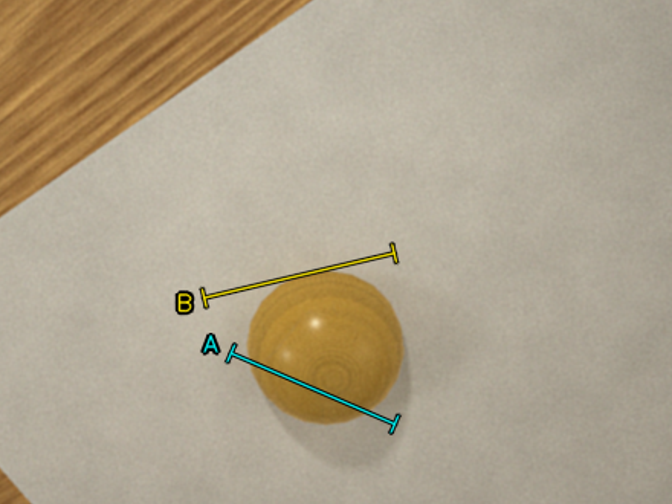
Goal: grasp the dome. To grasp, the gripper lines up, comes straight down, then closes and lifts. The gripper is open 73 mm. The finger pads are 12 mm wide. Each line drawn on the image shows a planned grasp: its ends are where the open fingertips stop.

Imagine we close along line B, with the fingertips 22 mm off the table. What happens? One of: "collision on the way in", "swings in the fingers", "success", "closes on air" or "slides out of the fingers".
closes on air
